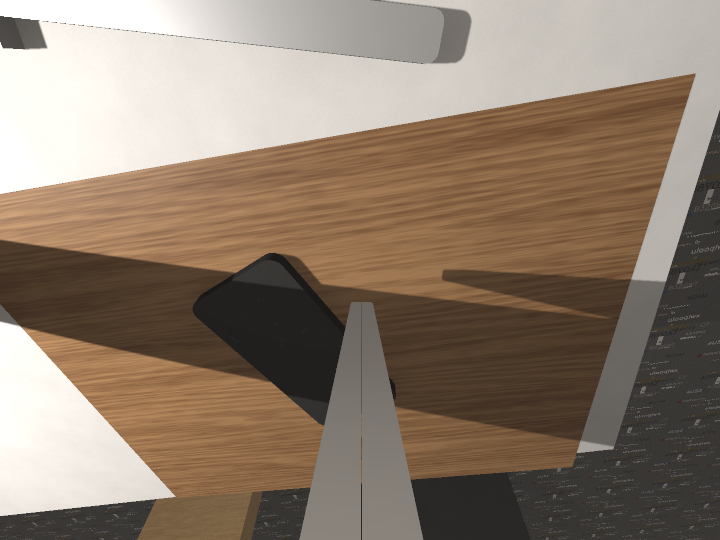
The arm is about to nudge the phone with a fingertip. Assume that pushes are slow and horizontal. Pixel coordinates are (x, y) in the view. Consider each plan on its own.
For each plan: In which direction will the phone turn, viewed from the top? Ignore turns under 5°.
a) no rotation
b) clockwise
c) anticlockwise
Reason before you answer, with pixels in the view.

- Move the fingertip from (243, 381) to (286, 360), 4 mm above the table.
Center of mass: (304, 353)
Looking along the push, its line passes 1 mm left of the center of mass.
That leaves almost no lever to turn it.
Answer: a

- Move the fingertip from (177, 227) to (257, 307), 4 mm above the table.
Center of mass: (304, 353)
Looking along the push, its line passes 1 mm right of the center of mass.
That leaves almost no lever to turn it.
Answer: a
